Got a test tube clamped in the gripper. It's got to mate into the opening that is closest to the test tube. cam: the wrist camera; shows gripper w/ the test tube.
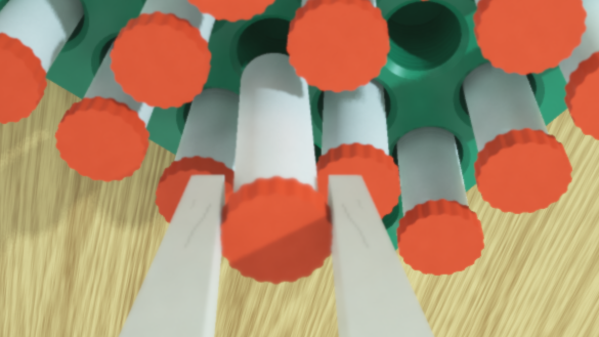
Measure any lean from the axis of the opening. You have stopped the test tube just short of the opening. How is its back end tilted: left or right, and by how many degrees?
Right, 4°

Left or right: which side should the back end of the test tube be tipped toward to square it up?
Left

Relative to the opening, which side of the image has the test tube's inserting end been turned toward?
Left

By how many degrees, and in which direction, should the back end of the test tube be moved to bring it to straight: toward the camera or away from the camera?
5°, away from the camera

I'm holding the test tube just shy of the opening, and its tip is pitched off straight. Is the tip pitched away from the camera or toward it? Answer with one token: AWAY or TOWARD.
AWAY

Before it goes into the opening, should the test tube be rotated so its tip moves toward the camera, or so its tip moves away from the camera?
It should be rotated so its tip moves toward the camera.

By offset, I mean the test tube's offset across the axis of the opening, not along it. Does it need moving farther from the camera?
No.

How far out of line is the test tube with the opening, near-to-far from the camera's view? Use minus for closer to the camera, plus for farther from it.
+2 mm

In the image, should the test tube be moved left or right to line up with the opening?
Left

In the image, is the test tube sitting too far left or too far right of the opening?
Right
